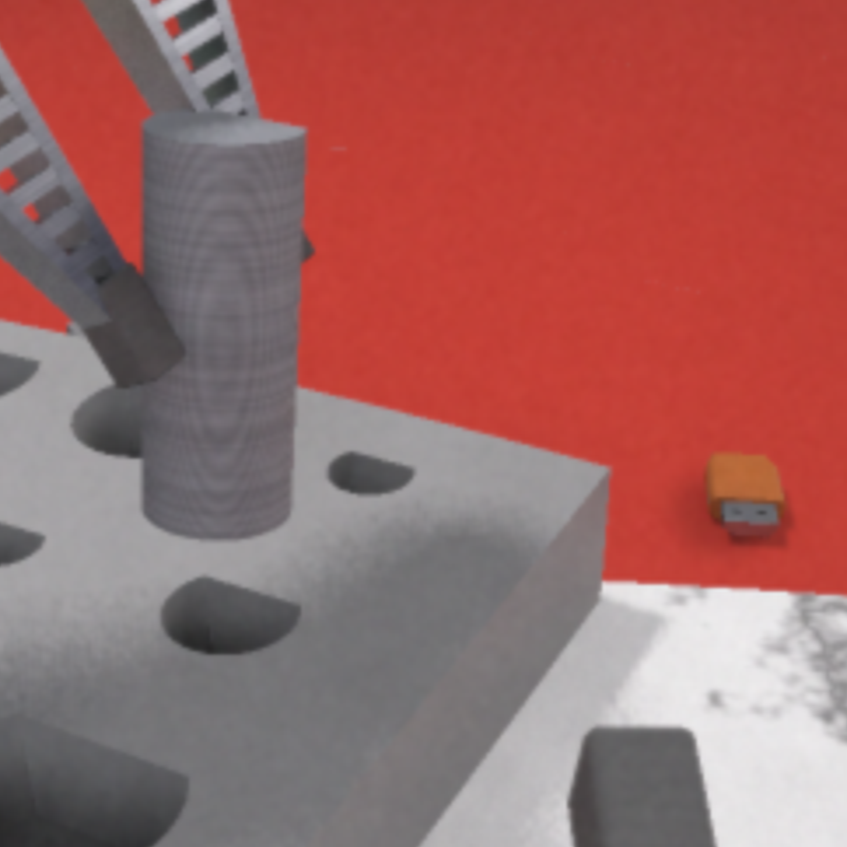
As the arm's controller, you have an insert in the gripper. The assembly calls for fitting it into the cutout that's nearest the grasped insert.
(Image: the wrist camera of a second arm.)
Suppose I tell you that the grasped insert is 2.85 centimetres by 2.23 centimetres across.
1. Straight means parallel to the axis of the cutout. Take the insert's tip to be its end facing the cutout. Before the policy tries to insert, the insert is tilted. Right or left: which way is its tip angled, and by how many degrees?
Left, 6 degrees

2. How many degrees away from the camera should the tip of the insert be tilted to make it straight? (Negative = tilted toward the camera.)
6°

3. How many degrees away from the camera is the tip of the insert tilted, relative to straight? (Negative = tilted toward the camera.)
-6°

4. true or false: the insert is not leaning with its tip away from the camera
true

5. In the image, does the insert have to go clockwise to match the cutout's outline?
No.

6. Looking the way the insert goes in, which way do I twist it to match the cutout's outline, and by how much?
Counterclockwise, 8°

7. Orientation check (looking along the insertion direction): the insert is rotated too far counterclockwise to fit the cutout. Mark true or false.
False

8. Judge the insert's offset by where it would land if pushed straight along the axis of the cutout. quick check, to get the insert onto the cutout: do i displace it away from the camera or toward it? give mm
away from the camera, 4.8 mm

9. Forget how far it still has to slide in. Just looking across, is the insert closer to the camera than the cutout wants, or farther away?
closer
